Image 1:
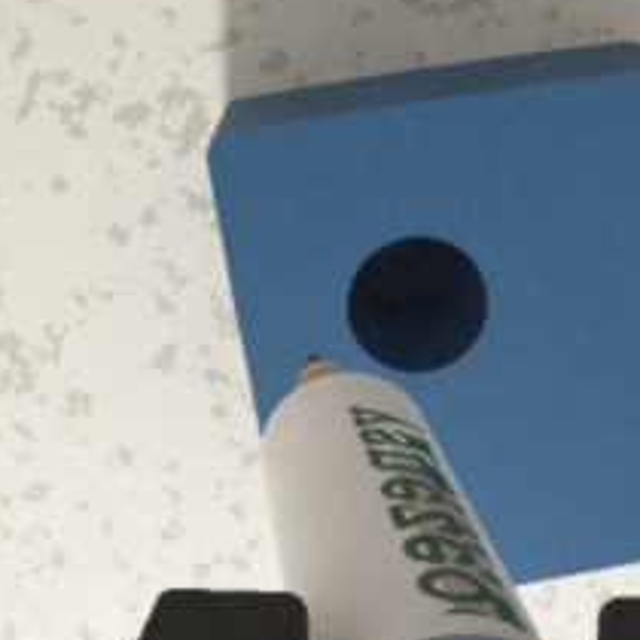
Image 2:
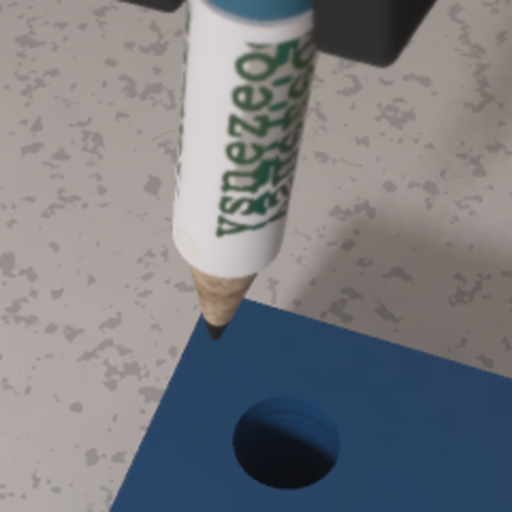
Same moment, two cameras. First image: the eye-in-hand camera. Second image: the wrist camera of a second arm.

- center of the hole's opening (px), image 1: (418, 305)
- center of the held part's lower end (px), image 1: (313, 361)
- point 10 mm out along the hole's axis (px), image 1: (425, 325)
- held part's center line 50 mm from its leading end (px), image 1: (375, 540)
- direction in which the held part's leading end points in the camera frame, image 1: [-0.19, -0.37, 0.91]
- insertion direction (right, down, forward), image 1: [-0.12, -0.37, 0.92]
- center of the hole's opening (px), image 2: (286, 441)
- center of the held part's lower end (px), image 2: (214, 336)
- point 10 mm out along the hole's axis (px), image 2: (289, 414)
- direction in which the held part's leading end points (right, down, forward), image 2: [-0.06, 0.47, 0.88]
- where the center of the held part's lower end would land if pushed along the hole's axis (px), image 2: (214, 408)
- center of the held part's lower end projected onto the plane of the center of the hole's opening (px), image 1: (309, 308)
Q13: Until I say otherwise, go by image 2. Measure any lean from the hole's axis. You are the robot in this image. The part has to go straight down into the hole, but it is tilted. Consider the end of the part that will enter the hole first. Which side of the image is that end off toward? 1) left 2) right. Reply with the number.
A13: 1
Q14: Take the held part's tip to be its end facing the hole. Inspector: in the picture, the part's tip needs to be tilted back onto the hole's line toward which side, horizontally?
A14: Right
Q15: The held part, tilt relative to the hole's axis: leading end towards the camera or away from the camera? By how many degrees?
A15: away, 2°
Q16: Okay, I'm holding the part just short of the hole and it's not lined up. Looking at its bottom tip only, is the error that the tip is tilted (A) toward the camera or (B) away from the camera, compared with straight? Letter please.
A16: B
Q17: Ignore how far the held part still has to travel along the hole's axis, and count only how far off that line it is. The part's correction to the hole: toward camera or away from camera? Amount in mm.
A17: Toward camera, 6.7 mm.
